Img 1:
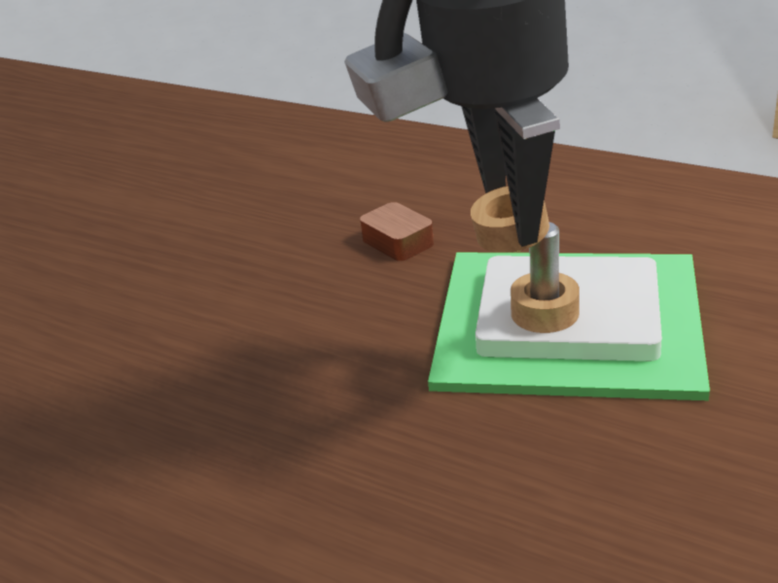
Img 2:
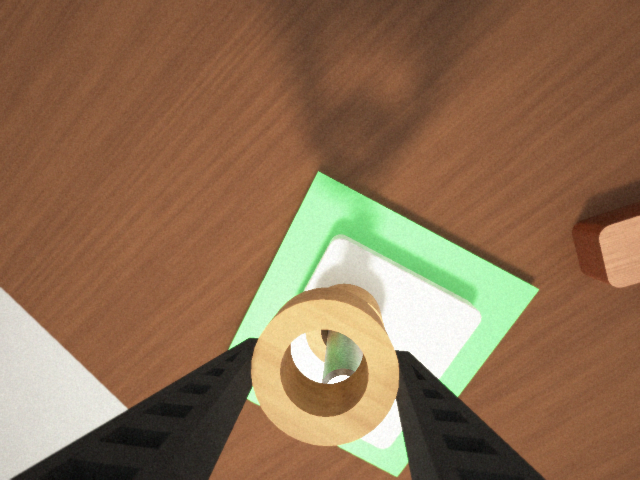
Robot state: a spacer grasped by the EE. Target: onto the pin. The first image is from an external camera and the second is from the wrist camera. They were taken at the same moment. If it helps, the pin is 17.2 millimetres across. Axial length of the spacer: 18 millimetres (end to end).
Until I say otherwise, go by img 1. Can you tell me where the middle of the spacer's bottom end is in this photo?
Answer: (513, 231)

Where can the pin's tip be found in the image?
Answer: (543, 227)

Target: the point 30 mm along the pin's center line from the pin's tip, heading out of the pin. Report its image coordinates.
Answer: (543, 180)

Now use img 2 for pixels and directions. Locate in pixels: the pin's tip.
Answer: (344, 392)

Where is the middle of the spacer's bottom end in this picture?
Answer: (326, 347)

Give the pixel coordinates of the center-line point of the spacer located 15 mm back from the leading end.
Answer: (324, 368)

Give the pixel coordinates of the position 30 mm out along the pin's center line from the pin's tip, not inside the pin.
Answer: (343, 471)

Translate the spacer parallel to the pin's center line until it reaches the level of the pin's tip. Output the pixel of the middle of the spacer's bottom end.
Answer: (327, 338)

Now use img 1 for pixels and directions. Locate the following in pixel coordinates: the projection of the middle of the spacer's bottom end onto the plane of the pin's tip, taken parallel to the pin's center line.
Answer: (513, 241)

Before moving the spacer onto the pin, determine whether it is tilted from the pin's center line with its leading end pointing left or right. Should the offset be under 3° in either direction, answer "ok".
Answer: Right

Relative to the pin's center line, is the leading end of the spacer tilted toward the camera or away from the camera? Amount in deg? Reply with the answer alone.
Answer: Away, 3°

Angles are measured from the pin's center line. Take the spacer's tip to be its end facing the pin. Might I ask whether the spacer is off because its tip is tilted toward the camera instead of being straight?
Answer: No

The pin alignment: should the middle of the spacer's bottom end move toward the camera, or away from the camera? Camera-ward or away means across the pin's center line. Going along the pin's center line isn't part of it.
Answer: Away

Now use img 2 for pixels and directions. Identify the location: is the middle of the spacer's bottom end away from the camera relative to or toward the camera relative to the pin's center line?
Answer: Toward

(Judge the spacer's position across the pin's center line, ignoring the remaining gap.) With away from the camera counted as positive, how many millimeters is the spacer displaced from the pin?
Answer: -21.3 mm
